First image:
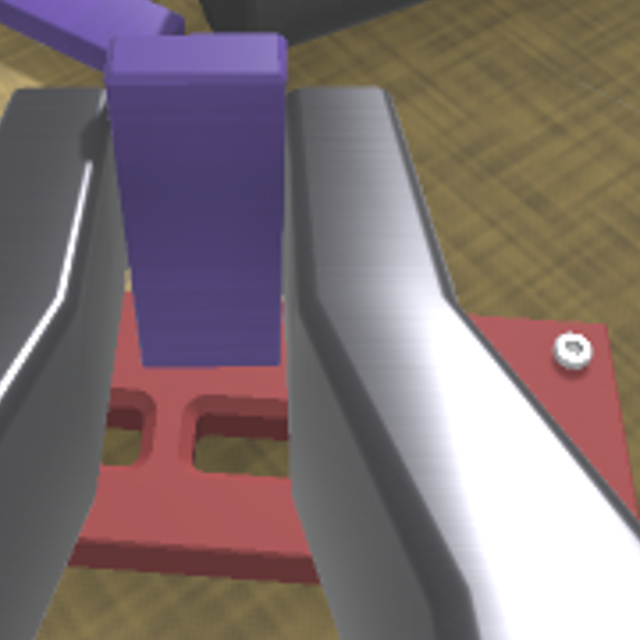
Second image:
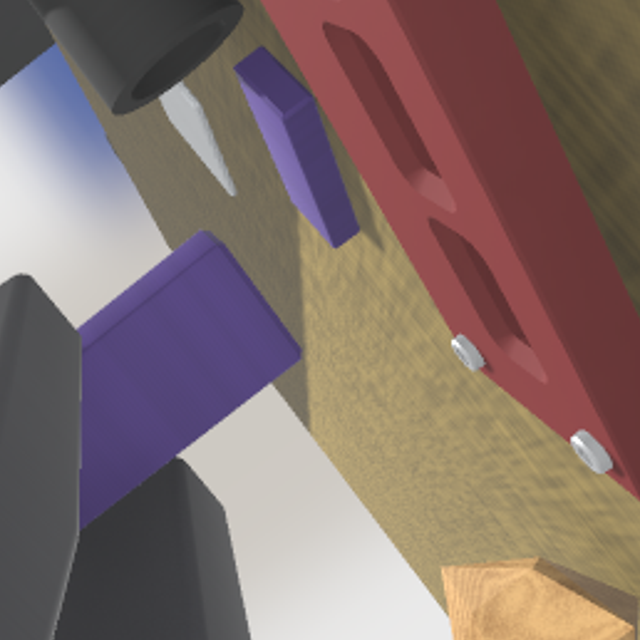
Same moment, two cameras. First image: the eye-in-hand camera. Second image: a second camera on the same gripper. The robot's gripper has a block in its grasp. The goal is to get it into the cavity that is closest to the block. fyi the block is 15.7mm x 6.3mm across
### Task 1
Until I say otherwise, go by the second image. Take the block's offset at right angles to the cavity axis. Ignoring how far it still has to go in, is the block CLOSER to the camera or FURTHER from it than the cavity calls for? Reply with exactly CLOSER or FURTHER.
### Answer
FURTHER
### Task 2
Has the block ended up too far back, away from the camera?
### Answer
Yes
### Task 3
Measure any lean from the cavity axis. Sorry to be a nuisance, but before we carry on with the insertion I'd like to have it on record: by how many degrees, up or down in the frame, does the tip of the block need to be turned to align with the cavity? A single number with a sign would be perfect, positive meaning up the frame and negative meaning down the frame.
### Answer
-2°
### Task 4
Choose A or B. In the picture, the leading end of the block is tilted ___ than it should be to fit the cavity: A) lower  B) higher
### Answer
B
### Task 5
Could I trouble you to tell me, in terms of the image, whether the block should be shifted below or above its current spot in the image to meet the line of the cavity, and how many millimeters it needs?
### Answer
Above, 5.7 mm
